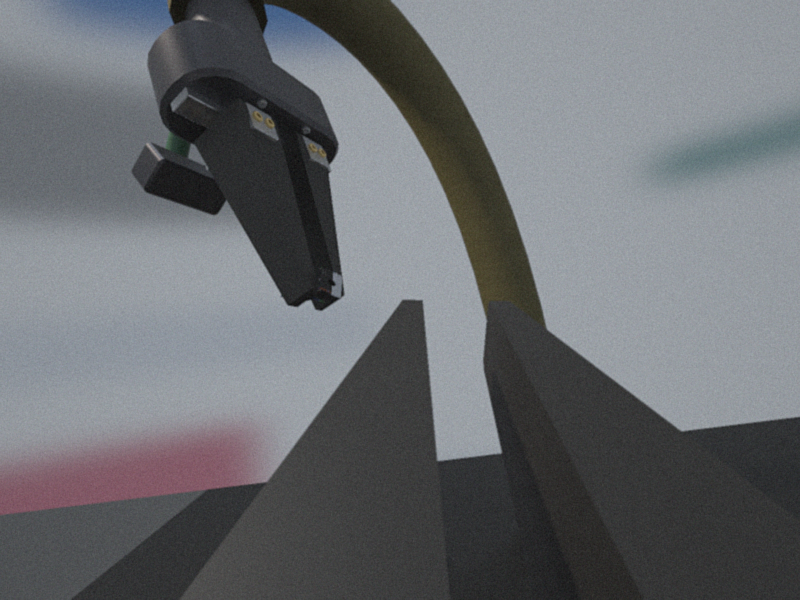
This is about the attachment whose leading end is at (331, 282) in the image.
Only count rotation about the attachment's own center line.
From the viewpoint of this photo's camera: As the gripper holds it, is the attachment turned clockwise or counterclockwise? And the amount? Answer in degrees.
clockwise, 11.5°

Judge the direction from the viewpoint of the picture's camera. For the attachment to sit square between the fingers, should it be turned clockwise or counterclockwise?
counterclockwise

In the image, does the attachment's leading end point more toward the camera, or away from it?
toward
